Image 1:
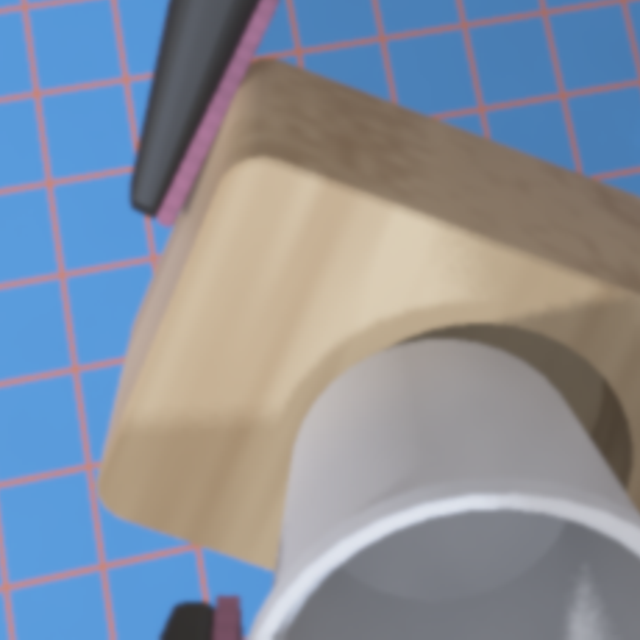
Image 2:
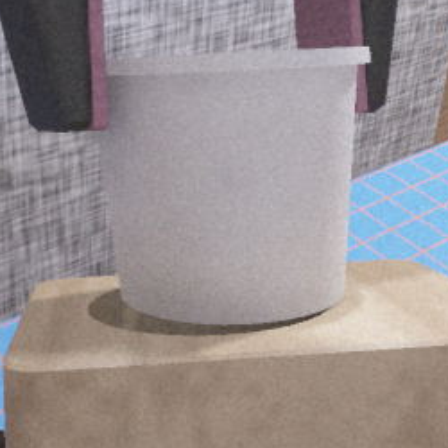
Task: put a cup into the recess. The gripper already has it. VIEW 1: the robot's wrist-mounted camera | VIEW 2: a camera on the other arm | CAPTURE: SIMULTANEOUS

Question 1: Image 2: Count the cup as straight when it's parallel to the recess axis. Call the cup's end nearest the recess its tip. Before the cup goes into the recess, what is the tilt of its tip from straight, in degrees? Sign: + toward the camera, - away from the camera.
-4°
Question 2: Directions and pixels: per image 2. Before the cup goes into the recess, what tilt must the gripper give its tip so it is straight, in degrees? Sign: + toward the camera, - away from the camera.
+4°
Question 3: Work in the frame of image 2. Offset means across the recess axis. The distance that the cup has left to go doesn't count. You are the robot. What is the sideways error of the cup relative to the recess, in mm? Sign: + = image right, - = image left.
+3.0 mm
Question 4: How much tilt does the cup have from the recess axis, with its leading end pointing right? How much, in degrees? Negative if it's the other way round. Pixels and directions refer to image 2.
-1
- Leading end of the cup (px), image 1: (437, 474)
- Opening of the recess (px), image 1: (474, 462)
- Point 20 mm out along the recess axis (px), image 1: (507, 618)
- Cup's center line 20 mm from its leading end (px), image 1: (470, 620)
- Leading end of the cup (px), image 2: (231, 287)
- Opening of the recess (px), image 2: (208, 301)
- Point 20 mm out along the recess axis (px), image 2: (199, 143)
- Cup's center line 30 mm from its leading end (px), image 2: (219, 57)
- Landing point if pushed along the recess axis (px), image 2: (231, 296)
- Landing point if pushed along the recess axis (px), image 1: (436, 467)
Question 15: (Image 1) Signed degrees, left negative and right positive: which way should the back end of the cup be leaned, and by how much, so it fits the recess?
-2°
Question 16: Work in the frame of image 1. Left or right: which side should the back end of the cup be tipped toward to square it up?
Left
